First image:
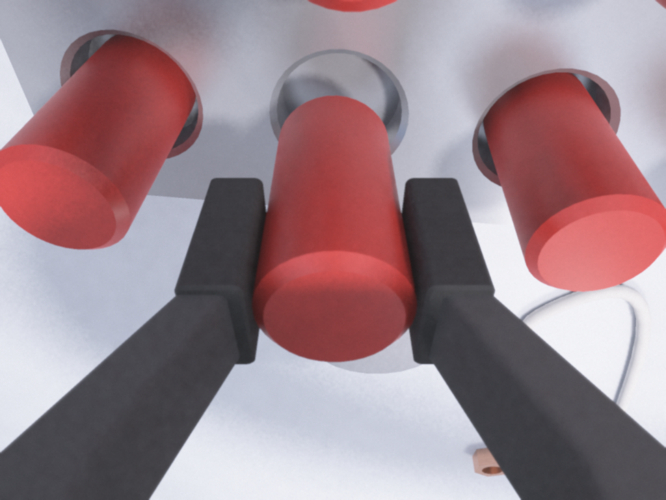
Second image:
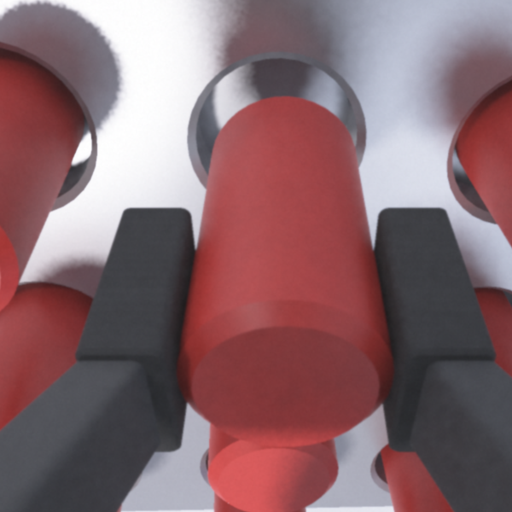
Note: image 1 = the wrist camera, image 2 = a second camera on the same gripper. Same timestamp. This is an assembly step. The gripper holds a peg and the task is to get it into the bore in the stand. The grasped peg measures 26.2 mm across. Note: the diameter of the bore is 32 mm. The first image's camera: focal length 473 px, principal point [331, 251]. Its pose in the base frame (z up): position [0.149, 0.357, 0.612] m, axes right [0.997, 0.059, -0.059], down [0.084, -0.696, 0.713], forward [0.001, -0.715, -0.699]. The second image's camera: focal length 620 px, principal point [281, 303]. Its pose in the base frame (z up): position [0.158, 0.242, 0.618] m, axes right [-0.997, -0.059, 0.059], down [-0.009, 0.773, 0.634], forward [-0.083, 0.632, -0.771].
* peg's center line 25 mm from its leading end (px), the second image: [284, 242]

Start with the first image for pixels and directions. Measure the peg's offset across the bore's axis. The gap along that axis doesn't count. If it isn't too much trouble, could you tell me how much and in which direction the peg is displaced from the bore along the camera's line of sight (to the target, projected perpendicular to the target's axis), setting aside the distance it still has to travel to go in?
1 mm away from the camera
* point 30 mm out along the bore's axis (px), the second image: [287, 226]
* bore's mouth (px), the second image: [277, 144]
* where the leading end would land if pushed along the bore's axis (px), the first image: [335, 123]

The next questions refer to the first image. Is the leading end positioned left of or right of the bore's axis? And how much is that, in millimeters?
1 mm left

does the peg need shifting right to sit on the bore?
yes
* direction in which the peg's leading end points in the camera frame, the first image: [0.00, -0.68, 0.74]
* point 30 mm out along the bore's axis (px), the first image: [331, 193]

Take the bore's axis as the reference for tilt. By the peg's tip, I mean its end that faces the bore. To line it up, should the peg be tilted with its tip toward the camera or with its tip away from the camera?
Tilt it 3.3° with its tip toward the camera.
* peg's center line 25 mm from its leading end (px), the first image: [333, 206]
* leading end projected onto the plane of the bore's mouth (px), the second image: [281, 138]
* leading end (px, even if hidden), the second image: [284, 160]

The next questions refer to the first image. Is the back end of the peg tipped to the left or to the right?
right

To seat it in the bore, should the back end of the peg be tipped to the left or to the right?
left
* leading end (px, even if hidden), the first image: [333, 143]
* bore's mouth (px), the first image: [338, 118]

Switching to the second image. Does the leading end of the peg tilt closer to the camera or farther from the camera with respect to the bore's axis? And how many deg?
2.7 degrees closer
